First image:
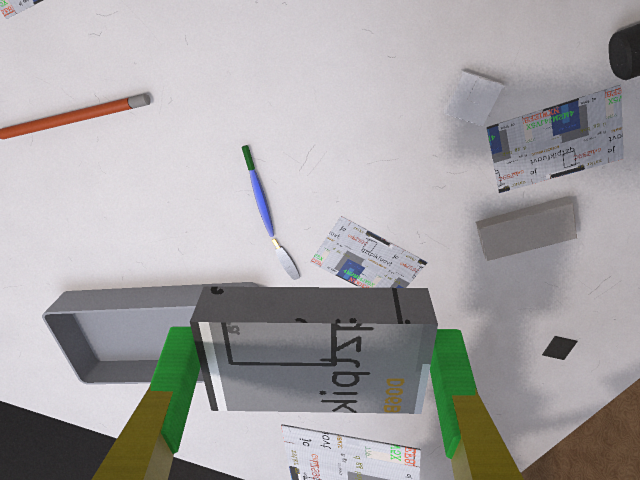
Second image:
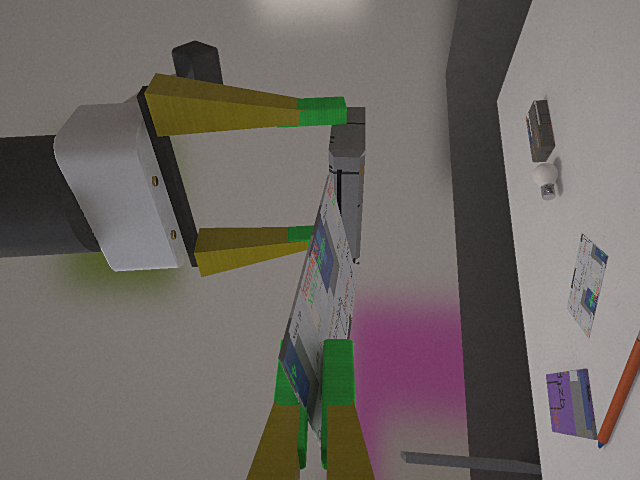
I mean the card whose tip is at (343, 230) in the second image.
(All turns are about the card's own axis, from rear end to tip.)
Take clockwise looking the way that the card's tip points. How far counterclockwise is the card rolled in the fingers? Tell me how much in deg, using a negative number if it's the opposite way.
13
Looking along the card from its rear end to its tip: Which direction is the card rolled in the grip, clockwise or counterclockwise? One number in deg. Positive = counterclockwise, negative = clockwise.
13
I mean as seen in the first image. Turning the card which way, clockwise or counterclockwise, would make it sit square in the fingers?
counterclockwise
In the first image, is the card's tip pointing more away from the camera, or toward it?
toward
